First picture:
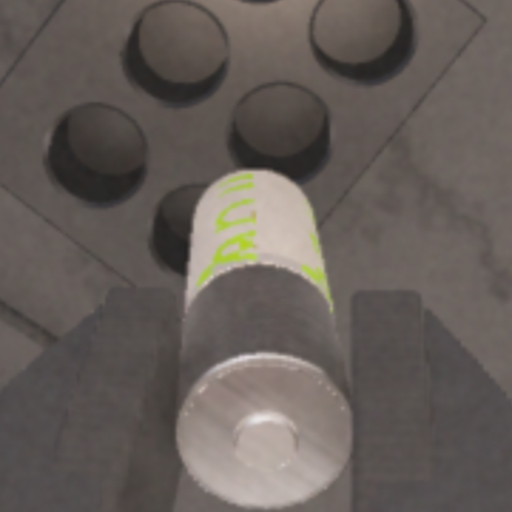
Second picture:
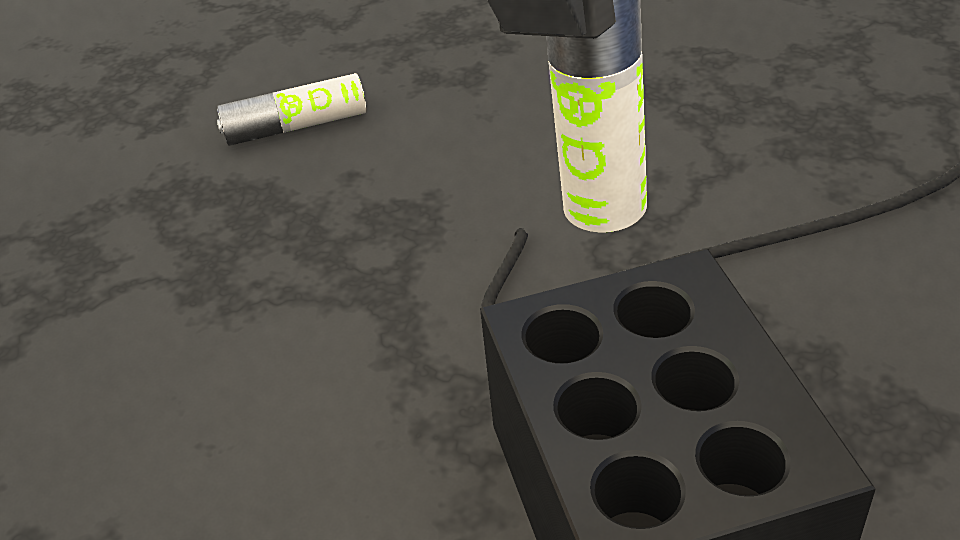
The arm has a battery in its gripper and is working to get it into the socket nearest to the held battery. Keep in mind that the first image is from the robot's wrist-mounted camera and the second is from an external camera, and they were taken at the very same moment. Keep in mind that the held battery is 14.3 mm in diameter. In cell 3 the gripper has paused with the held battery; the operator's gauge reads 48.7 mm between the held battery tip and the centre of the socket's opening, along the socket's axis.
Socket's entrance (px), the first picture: (280, 135)
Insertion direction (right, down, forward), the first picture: [-0.07, -0.10, 0.99]
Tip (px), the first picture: (254, 226)
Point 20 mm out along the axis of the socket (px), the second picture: (596, 336)
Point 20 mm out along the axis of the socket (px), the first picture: (282, 165)
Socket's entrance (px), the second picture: (597, 404)
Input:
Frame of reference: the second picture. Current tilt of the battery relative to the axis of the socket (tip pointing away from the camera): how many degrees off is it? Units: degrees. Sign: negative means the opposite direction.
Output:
0
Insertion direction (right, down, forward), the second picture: [0.08, 0.73, 0.68]
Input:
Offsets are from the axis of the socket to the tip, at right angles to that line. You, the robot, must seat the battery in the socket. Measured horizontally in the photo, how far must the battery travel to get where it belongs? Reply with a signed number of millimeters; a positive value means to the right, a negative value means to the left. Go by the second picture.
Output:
-1.5 mm
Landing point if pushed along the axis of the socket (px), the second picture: (604, 391)
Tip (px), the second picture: (605, 207)
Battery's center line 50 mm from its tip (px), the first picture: (265, 437)
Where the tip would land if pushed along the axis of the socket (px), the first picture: (256, 139)
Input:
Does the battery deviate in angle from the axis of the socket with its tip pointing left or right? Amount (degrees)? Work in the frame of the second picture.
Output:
Right, 3 deg
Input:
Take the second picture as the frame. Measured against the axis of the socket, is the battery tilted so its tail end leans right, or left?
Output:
Left
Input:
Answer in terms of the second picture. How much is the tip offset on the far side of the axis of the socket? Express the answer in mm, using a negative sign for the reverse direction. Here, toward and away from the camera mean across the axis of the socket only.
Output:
3.6
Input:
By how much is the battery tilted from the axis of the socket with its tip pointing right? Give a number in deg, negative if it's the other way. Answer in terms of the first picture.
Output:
-1
